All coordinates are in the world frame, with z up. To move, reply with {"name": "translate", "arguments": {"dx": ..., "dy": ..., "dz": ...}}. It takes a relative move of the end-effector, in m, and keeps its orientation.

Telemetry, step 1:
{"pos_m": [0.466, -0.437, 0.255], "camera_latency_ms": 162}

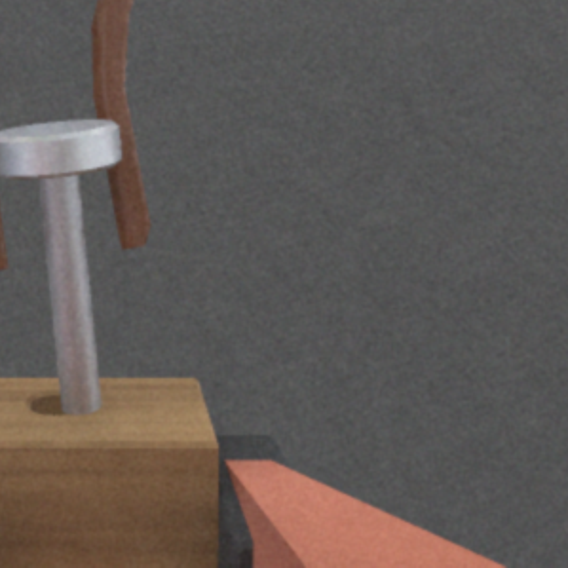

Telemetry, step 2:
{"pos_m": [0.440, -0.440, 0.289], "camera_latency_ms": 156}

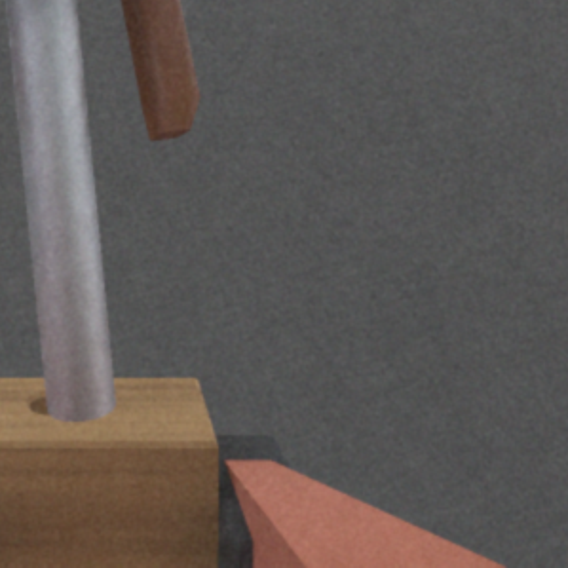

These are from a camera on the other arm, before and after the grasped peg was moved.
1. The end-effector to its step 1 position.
{"name": "translate", "arguments": {"dx": 0.026, "dy": 0.003, "dz": -0.034}}

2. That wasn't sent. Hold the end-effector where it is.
{"name": "translate", "arguments": {"dx": 0.000, "dy": 0.000, "dz": 0.000}}
